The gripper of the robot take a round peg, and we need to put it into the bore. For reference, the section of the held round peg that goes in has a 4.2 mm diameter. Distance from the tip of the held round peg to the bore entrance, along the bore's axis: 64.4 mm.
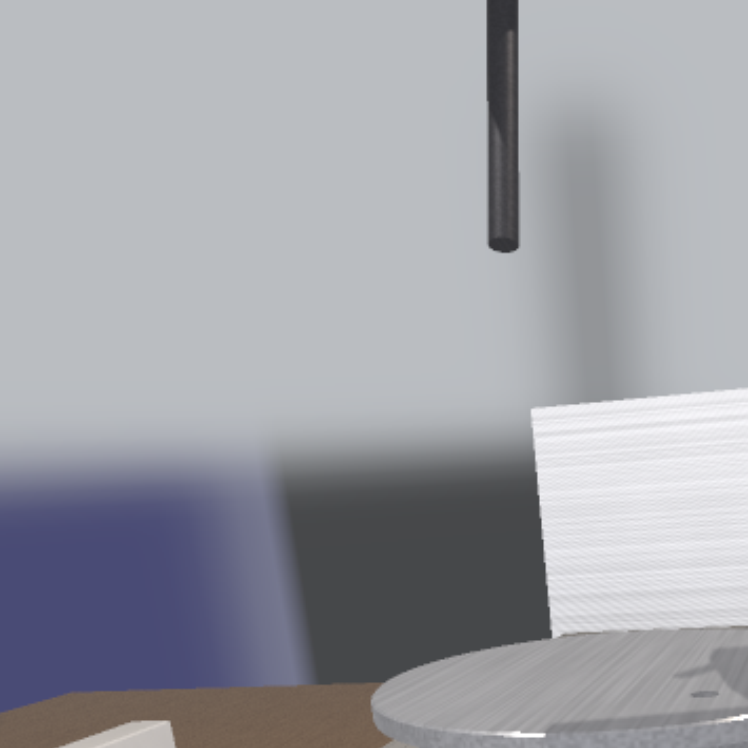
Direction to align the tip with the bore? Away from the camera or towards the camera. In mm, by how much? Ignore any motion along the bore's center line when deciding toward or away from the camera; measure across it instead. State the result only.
0.6 mm away
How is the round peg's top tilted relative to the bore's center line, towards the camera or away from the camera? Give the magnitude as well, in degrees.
12 degrees away
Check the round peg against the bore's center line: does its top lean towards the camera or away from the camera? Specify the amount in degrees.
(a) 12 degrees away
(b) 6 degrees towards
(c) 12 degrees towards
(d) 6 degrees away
a
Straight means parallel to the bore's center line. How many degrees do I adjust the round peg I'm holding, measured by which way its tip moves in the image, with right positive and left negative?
4°
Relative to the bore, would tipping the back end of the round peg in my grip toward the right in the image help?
No
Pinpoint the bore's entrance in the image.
(704, 694)
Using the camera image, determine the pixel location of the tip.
(503, 245)
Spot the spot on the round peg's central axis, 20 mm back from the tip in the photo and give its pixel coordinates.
(502, 92)
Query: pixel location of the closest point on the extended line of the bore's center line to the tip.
(682, 233)
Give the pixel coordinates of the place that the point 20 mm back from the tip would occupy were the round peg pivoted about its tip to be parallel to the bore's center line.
(486, 74)
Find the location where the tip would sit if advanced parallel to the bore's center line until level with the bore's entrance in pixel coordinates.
(548, 706)
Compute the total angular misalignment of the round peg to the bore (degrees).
13
